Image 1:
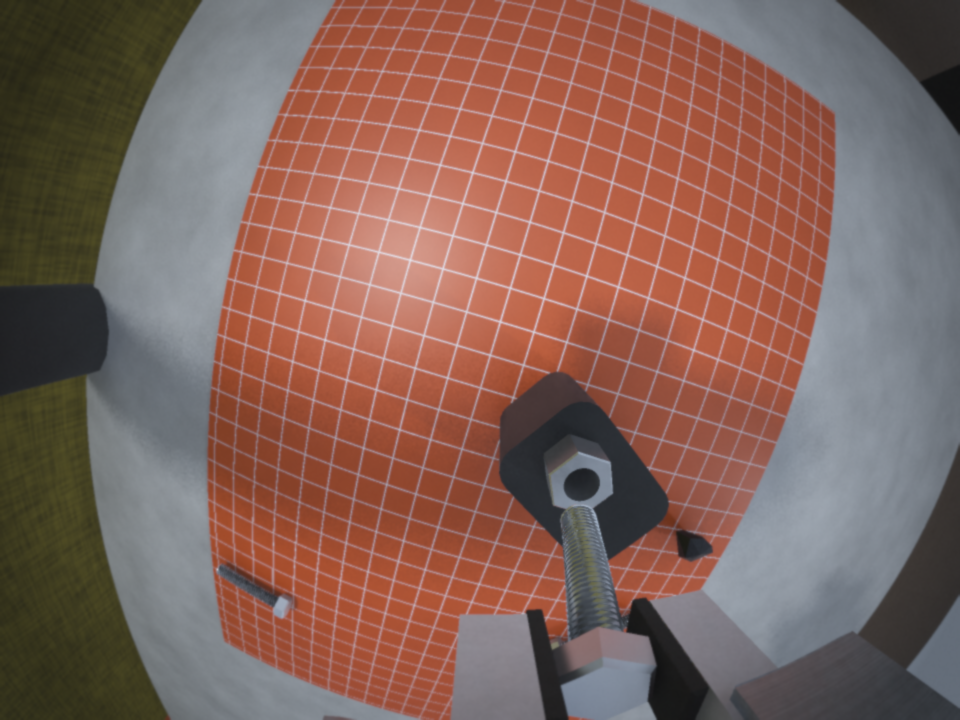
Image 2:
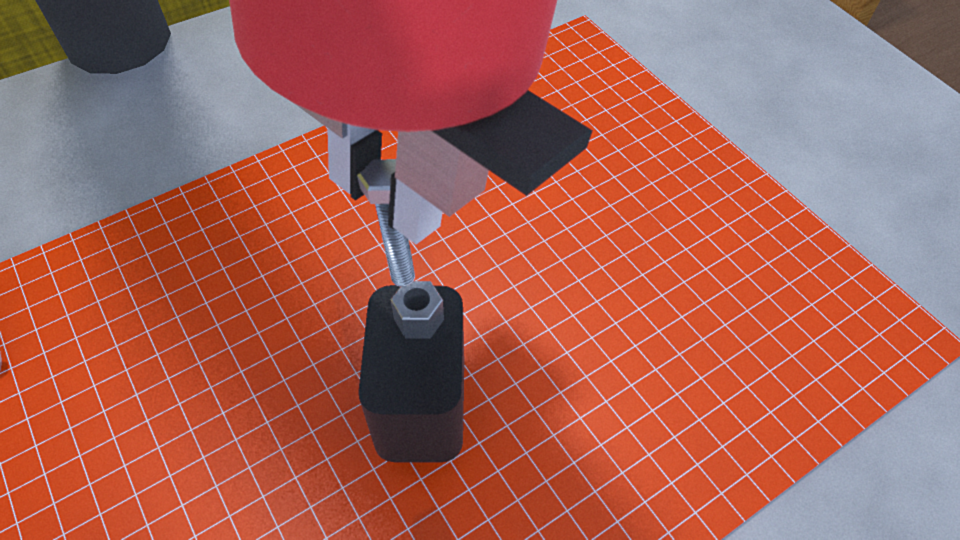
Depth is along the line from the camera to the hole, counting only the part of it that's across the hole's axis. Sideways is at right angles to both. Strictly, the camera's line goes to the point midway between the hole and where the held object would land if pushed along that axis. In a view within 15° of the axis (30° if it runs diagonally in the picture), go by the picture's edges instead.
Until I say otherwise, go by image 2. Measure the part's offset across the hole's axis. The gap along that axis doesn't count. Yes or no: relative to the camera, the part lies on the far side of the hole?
Yes
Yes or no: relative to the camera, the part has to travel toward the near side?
Yes
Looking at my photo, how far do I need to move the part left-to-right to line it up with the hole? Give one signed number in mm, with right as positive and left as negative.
+3 mm
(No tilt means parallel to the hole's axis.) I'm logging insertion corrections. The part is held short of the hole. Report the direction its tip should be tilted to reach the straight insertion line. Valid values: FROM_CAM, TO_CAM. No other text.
FROM_CAM
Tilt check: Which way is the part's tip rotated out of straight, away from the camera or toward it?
The tip is rotated 6° toward the camera.
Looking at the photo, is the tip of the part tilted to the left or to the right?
To the right.
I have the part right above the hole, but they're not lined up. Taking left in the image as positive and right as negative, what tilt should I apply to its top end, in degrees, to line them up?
-2°
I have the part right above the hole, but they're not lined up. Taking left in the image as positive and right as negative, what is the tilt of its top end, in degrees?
2°
